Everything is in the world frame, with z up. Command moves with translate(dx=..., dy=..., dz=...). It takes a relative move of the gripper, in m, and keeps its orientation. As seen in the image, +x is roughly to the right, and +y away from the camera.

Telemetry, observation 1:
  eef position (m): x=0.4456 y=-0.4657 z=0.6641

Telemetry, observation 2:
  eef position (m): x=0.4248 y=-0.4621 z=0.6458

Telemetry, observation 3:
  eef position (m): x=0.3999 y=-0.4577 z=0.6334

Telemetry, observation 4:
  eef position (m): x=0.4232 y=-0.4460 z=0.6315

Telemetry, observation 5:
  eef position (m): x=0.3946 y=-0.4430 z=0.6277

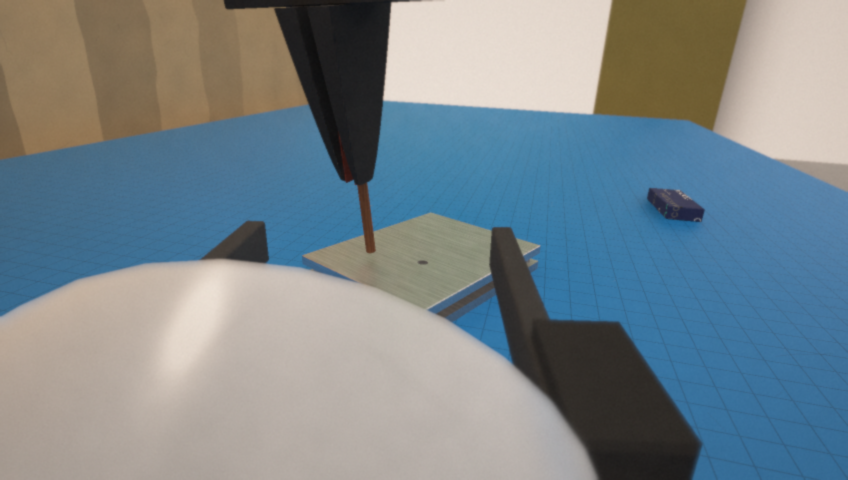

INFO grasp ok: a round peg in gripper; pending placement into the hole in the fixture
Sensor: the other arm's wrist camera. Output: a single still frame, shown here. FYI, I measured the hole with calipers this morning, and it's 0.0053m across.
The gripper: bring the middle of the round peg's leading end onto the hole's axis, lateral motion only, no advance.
translate(dx=0.0254, dy=-0.0076, dz=0.0000)
